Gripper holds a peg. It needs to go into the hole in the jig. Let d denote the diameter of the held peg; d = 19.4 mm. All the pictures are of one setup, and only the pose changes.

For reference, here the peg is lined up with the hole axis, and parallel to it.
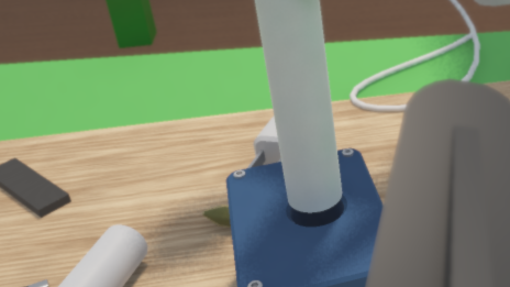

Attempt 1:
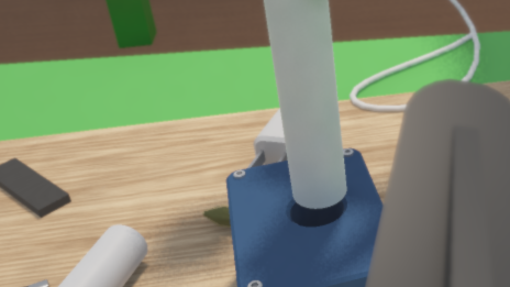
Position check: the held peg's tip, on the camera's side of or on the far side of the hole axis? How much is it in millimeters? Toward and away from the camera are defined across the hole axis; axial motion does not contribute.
Far side, 2.0 mm

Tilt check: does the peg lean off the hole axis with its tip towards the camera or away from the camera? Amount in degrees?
Away, 2°

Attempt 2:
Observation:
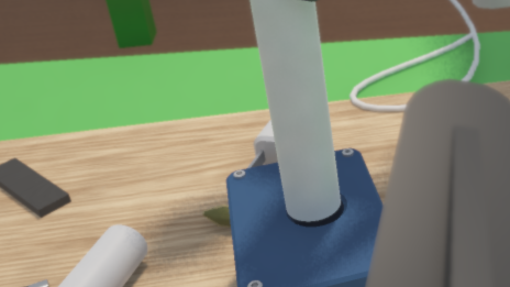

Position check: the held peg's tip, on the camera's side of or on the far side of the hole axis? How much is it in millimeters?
Camera's side, 1.9 mm

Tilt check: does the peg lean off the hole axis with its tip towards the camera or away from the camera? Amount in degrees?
Towards, 1°

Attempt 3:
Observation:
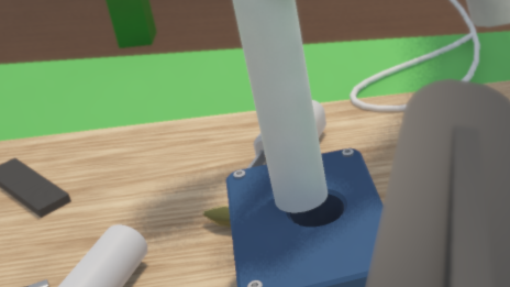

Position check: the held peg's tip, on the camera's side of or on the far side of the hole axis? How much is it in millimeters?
Far side, 6.5 mm

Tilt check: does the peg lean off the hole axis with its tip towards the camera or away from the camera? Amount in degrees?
Towards, 4°

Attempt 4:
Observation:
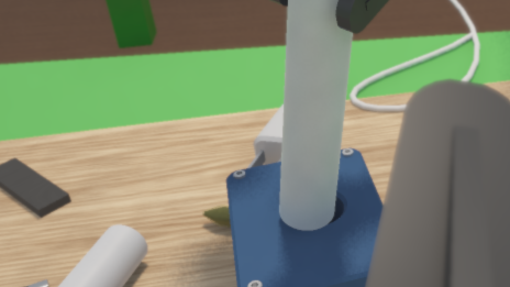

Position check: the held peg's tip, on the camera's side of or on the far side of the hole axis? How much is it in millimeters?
Camera's side, 3.8 mm

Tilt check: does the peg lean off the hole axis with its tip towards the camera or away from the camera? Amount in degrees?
Away, 8°

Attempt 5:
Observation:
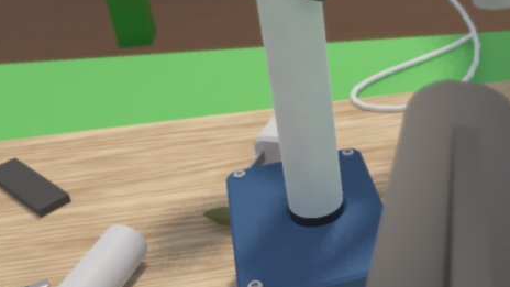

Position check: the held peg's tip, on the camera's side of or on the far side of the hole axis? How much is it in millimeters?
0.0 mm

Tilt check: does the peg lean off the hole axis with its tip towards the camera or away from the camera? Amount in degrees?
0°
